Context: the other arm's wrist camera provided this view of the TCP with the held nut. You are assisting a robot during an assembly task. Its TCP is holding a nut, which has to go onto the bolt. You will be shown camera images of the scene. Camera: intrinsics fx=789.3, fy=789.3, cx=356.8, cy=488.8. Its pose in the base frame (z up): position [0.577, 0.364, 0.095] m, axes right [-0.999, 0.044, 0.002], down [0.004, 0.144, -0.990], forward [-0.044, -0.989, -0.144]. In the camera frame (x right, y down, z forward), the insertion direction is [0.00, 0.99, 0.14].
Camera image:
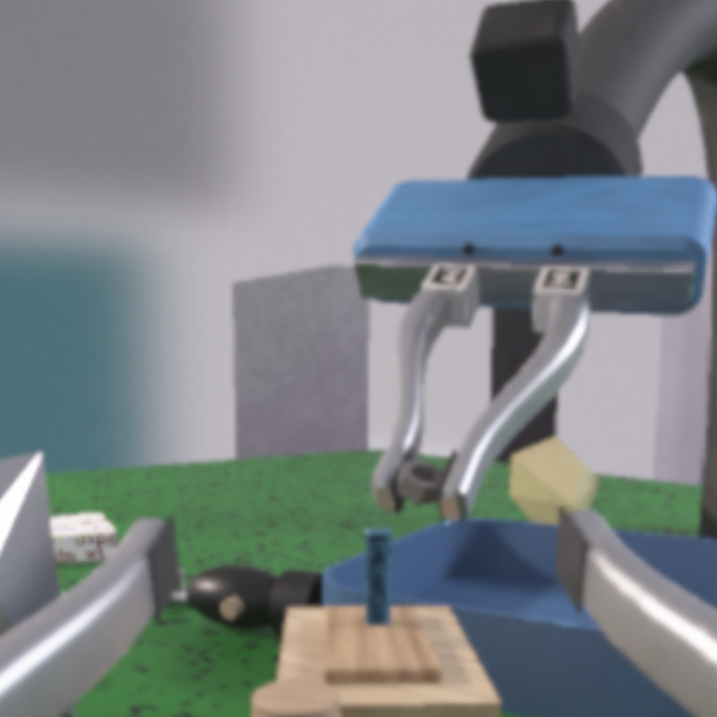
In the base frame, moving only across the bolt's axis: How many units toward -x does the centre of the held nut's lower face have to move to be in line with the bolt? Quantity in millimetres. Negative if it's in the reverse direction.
-12.9

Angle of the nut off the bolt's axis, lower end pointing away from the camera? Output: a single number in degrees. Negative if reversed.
27.2

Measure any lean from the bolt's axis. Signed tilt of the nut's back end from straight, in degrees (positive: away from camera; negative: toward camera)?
-27.2°

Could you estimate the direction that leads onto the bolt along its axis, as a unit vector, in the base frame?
[0.00, 0.00, -1.00]

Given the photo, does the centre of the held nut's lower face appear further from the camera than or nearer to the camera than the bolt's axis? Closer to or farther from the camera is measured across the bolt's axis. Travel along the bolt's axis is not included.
Further

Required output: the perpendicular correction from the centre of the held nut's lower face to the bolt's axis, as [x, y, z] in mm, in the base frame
[12.9, 17.3, 0.0]

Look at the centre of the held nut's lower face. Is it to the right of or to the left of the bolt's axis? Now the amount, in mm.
Right, 11.2 mm

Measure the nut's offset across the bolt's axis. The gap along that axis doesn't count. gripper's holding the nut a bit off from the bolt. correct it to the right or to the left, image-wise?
to the left

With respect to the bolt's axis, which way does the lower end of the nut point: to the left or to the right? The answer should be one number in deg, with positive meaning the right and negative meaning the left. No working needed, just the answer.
-15.0

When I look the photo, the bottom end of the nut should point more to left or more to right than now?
right

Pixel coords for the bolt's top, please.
(378, 530)

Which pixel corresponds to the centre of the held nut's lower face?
(417, 491)

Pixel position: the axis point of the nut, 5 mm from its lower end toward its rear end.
(422, 478)

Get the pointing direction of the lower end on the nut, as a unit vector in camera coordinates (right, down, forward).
[-0.24, 0.78, 0.57]

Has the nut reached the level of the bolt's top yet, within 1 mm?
No

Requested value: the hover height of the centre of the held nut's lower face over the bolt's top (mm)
8.3 mm

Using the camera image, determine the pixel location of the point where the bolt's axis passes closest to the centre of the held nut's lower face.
(378, 500)

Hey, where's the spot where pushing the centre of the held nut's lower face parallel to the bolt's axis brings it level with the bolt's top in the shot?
(416, 518)

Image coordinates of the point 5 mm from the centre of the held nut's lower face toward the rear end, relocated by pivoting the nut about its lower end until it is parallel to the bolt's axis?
(417, 474)
